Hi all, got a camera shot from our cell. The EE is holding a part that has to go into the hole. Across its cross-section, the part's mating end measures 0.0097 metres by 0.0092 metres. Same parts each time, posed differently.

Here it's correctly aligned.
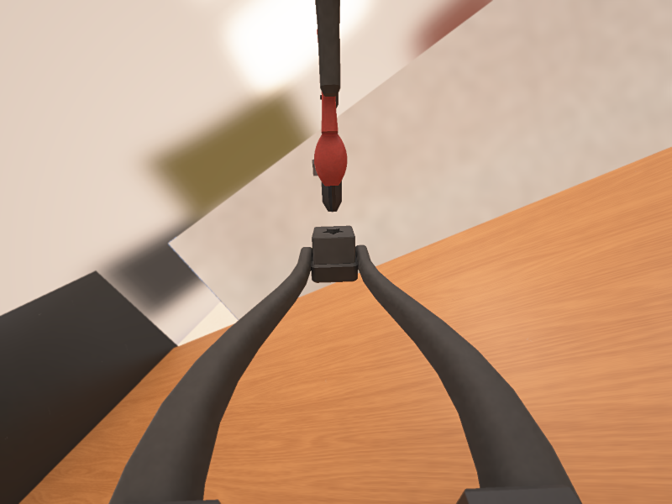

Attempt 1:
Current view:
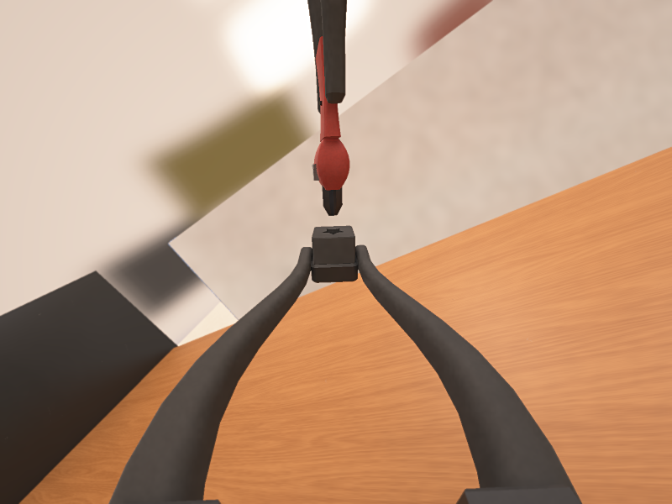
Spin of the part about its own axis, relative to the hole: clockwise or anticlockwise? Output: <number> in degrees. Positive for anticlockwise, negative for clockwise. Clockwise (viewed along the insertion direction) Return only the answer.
9

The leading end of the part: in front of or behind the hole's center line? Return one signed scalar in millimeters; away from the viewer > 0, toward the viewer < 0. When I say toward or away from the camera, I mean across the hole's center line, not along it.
0

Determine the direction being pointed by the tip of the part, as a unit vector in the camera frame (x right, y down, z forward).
[0.03, 0.93, 0.37]

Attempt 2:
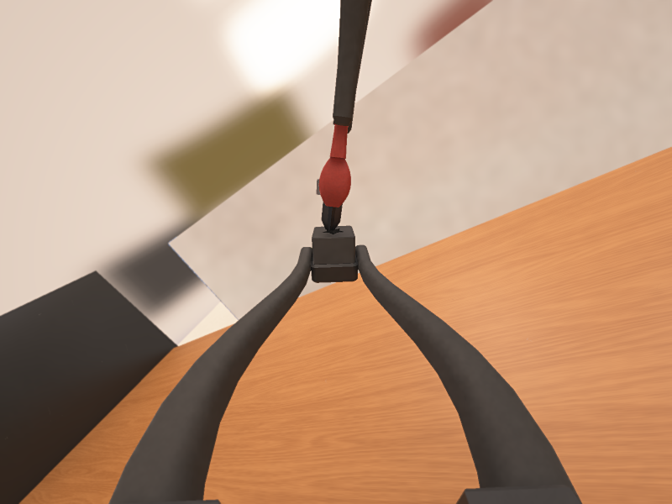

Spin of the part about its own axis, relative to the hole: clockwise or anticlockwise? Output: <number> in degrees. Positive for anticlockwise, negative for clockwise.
-1

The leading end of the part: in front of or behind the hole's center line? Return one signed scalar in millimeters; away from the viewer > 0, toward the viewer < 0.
0

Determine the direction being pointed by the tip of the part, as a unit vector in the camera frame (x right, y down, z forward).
[-0.12, 0.92, 0.38]
